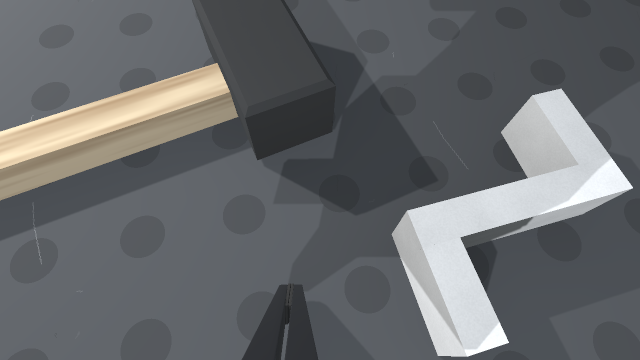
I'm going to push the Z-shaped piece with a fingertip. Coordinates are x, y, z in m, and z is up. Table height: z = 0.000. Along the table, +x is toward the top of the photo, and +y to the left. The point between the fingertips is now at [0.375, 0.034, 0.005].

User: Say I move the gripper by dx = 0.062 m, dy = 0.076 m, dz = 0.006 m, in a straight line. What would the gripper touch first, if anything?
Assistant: Nothing

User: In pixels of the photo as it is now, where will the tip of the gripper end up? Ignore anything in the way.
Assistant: [144, 161]

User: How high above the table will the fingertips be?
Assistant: 0.012 m
